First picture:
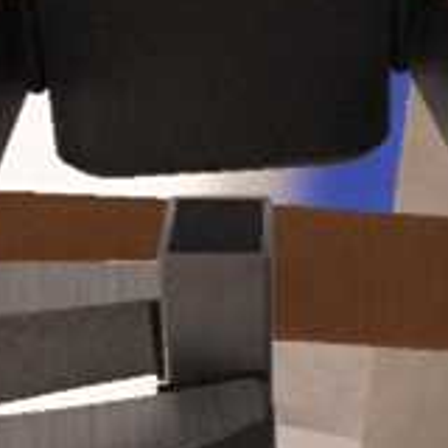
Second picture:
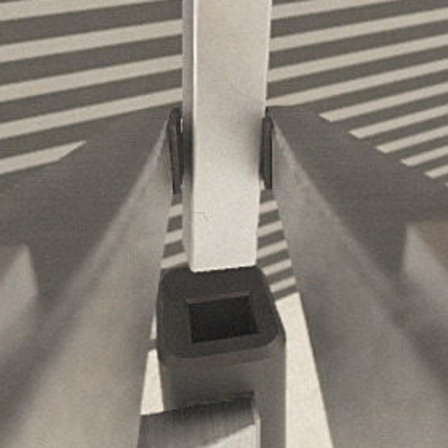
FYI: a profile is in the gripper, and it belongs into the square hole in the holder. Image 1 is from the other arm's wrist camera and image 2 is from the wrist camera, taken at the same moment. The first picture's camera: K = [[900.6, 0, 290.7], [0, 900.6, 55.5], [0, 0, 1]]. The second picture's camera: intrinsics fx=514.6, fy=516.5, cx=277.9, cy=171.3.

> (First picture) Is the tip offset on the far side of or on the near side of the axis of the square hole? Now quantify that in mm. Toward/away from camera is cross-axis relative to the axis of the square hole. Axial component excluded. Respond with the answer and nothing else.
0 mm

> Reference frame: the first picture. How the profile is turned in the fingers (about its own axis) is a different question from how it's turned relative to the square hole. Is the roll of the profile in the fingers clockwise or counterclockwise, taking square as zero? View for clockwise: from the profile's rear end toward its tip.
Counterclockwise
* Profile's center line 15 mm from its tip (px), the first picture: (220, 310)
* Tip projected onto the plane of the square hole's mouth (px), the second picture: (220, 305)
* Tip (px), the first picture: (217, 224)
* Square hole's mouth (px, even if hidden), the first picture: (182, 125)

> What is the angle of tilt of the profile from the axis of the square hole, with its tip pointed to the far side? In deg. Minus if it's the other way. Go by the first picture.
-4

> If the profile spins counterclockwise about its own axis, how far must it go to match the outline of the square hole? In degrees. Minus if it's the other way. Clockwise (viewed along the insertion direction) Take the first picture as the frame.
-5

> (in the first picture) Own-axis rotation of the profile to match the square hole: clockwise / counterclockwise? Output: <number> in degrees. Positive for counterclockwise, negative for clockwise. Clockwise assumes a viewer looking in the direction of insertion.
-5
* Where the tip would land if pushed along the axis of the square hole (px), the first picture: (211, 123)
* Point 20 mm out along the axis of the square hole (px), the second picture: (218, 242)
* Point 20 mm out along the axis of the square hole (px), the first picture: (191, 255)

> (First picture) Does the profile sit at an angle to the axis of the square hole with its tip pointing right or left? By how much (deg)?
1 deg right

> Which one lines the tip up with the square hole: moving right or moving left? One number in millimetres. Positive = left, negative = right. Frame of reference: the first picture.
4
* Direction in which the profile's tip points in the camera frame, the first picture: [0.01, -0.91, -0.42]
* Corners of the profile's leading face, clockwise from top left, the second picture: (181, 238), (240, 233), (256, 264), (191, 272)
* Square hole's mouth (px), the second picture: (221, 315)
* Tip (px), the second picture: (217, 251)
